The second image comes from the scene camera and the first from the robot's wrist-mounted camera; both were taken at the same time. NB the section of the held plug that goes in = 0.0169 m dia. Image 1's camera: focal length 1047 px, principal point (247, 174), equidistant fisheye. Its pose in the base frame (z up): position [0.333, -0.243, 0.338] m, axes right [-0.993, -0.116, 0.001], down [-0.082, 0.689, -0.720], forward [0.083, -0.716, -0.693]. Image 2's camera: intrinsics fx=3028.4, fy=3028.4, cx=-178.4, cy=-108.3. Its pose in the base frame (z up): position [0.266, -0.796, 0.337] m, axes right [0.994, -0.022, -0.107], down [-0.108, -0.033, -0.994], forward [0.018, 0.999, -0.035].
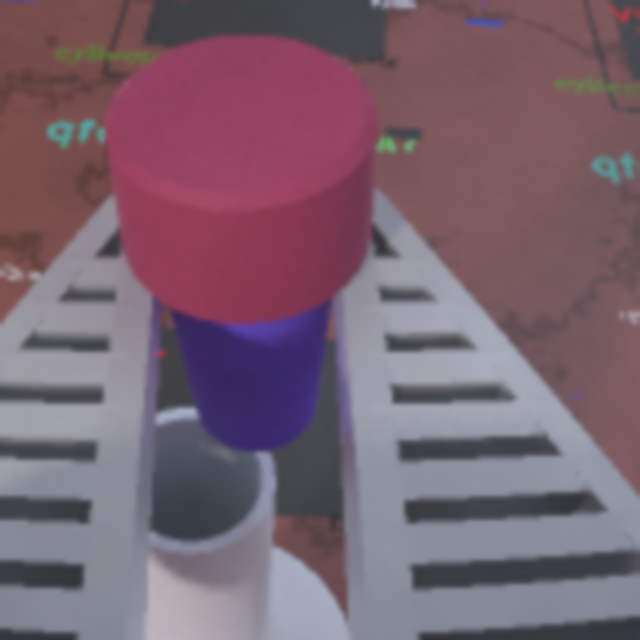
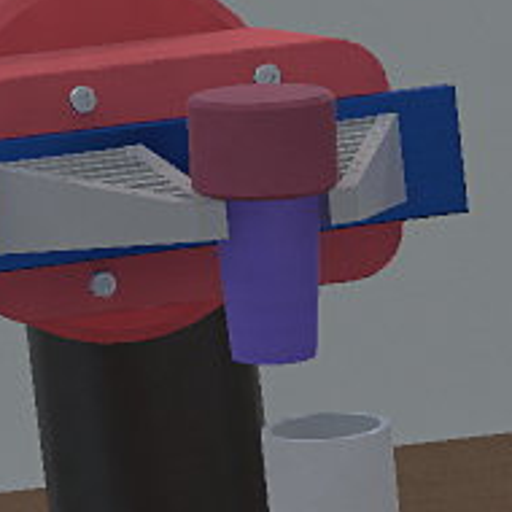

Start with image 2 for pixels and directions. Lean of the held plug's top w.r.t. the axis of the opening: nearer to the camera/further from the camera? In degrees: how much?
nearer, 1.5°

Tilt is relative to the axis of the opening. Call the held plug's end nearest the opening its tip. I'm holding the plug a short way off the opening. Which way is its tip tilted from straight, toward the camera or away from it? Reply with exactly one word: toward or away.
away

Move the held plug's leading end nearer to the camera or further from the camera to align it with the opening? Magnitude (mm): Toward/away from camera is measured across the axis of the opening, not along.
further, 4.5 mm

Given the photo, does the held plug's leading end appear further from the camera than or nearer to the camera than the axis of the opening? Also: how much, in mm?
nearer, 4.5 mm
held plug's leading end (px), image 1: (255, 402)
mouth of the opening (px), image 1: (190, 477)
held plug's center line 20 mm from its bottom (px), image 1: (249, 286)
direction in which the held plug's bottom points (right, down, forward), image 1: [0.04, 0.75, 0.67]
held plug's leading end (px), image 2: (274, 355)
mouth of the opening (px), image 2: (325, 426)
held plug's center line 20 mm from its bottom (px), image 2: (267, 233)
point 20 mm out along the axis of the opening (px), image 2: (313, 305)
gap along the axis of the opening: 13.3 mm
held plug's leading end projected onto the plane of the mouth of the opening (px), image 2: (282, 436)
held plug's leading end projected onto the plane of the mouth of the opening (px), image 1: (255, 460)

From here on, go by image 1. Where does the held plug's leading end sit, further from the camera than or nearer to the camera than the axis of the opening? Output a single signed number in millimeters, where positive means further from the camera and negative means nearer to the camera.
2.1

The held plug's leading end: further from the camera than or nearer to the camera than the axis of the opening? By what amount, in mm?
further, 2.1 mm
